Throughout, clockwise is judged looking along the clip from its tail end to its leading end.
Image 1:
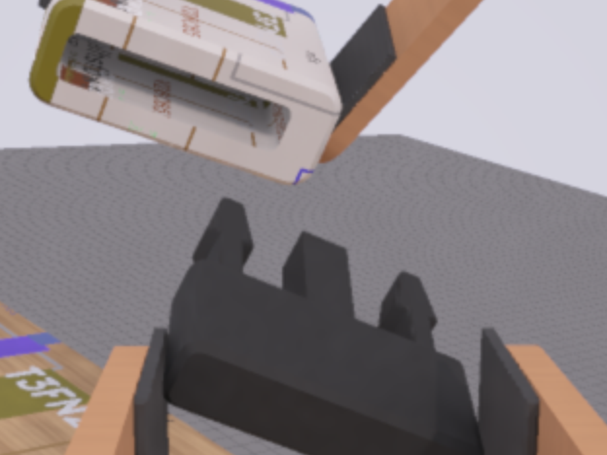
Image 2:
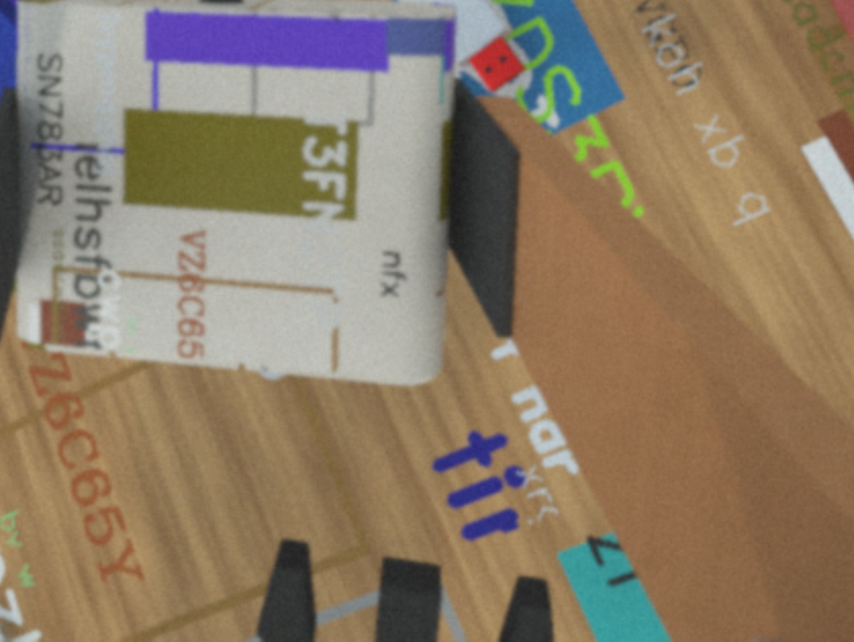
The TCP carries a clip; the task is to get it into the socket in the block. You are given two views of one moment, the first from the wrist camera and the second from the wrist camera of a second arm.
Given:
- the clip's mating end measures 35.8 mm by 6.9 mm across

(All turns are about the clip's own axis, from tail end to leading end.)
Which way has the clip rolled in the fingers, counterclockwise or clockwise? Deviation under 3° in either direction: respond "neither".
Clockwise
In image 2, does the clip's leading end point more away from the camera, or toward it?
Toward
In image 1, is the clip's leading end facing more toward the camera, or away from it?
Away
